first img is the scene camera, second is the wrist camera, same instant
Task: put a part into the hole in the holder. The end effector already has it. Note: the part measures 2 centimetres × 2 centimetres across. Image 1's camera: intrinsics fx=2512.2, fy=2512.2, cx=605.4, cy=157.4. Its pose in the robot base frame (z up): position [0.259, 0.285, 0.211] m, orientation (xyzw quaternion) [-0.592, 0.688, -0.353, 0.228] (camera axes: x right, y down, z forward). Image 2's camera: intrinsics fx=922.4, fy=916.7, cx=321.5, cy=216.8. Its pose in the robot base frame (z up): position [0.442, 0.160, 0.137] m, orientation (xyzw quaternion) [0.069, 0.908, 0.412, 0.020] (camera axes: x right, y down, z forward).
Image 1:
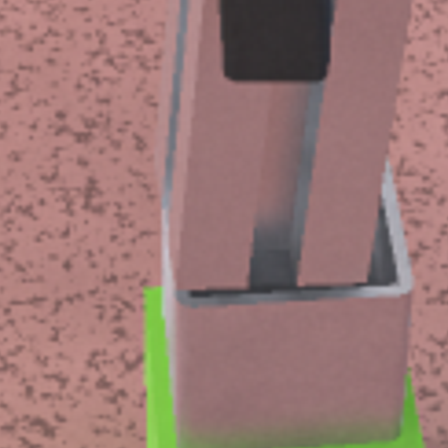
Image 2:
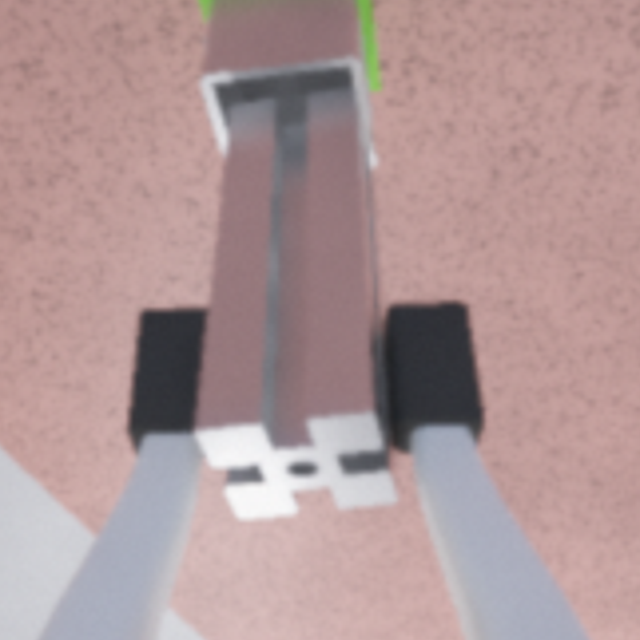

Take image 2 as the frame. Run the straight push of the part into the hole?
No. Tilt the part's rear end 4° away from the camera, pivoting on its tip. Roll it 3° clockwise, as seen from its rear end. Move the part 2.1 mm left and 2.7 mm toward the camera. Then push it straight in.
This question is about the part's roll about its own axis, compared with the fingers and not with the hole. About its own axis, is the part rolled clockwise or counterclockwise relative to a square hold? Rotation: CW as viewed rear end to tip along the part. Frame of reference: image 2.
counterclockwise
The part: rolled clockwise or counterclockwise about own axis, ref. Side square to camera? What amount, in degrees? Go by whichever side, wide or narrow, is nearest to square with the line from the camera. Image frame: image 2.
12° counterclockwise
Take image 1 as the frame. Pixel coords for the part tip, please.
[258, 222]
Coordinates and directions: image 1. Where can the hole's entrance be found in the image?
[285, 220]
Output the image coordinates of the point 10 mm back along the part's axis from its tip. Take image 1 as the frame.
[267, 150]
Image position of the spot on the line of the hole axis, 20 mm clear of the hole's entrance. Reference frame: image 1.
[289, 76]
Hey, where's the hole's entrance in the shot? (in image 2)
[292, 125]
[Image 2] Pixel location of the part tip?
[305, 144]
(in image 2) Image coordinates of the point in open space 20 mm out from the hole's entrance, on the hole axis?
[292, 218]
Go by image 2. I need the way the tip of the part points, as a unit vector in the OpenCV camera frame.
[-0.01, -0.70, 0.71]
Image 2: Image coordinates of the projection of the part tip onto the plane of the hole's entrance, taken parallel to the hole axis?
[305, 137]
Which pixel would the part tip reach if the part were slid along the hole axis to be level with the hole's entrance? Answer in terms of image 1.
[258, 232]
